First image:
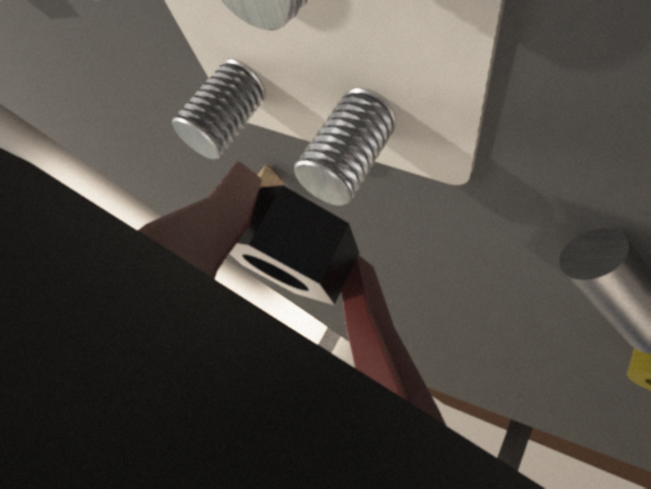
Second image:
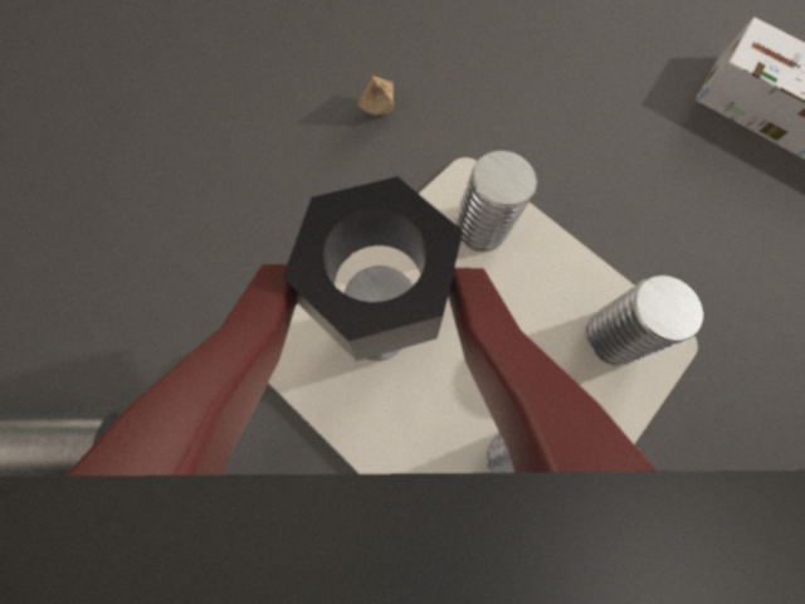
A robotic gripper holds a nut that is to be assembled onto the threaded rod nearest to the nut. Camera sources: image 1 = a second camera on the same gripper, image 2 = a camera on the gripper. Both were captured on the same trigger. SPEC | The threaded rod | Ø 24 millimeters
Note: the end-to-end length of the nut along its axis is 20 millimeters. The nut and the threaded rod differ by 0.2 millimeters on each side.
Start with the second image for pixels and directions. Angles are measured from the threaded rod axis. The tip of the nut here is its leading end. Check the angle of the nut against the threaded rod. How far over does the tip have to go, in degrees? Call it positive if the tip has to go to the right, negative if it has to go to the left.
-4°

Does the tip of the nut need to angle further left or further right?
Further left

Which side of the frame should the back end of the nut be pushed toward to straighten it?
Right

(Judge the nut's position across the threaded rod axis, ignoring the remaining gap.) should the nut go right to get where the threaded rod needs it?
yes

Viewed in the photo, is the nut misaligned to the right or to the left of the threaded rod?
Left

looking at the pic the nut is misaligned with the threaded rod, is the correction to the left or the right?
to the right

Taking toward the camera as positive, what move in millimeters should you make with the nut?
-1.6 mm

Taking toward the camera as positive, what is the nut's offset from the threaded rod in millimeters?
1.6 mm

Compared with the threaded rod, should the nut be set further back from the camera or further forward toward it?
Further back
